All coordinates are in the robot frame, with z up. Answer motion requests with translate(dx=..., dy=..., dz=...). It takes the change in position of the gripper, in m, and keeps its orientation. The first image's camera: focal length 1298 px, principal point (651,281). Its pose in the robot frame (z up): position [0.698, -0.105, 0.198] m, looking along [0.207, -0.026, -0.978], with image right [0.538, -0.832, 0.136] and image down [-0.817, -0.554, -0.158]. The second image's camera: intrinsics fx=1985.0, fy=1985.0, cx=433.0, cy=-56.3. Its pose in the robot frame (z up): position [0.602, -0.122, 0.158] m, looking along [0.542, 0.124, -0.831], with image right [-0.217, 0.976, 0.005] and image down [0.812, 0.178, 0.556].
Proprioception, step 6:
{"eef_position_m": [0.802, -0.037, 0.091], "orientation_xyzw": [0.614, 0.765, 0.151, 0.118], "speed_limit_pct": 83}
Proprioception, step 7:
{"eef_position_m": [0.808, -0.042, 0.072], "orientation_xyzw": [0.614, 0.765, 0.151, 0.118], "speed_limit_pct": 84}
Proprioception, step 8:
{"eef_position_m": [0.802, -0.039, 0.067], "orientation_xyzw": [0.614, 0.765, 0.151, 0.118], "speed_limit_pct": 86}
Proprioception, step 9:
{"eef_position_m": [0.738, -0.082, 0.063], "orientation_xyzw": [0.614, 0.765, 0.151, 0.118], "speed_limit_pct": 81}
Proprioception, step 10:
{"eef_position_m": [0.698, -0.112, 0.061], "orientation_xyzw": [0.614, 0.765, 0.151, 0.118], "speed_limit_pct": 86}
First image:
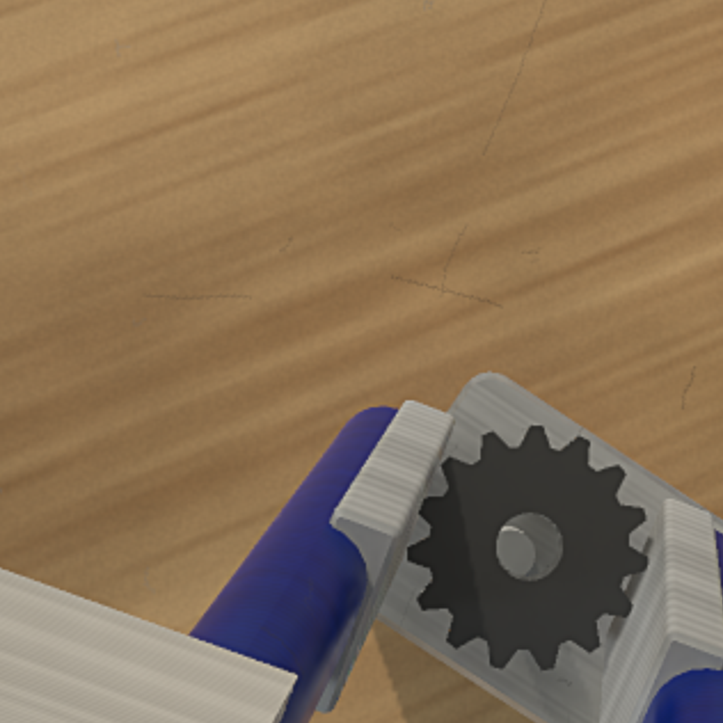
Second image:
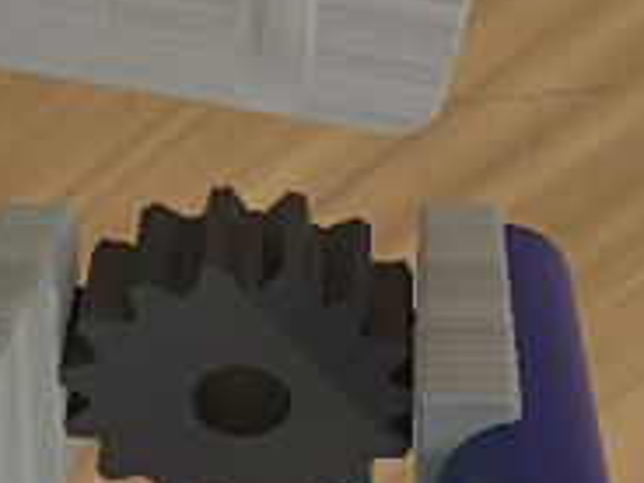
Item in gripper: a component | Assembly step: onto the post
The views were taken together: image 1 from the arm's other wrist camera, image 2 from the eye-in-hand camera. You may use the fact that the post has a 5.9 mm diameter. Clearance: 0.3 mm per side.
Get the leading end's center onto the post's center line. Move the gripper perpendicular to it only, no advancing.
translate(dx=-0.002, dy=0.000, dz=0.000)

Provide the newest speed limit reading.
86%

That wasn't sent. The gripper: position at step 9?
[0.738, -0.082, 0.063]
